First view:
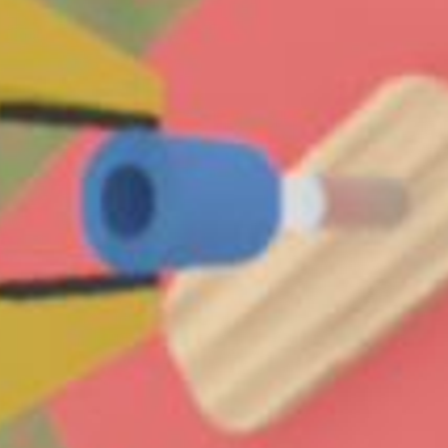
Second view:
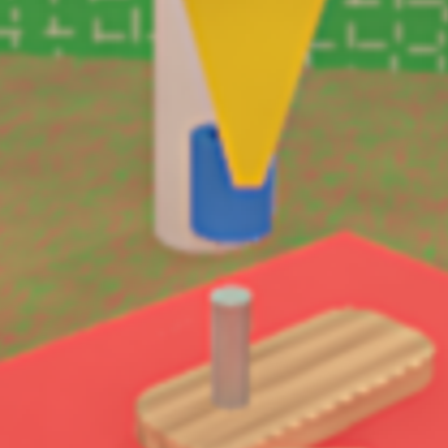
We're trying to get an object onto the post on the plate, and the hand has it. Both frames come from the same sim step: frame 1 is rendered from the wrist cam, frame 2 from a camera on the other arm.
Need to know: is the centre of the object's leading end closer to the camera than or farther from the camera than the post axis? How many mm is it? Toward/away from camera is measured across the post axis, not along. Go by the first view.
0 mm
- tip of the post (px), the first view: (300, 202)
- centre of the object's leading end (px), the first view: (233, 201)
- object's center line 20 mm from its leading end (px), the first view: (135, 201)
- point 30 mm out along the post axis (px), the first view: (171, 201)
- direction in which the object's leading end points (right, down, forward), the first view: [0.54, 0.00, 0.84]
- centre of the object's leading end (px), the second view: (231, 227)
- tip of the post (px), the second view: (230, 295)
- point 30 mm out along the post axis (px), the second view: (231, 170)
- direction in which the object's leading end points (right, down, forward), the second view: [0.01, 0.88, 0.47]
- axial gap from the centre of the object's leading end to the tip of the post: 17 mm
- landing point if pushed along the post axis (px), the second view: (230, 295)
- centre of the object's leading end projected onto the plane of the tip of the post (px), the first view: (300, 202)
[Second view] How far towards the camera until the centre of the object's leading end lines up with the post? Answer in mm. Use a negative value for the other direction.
0
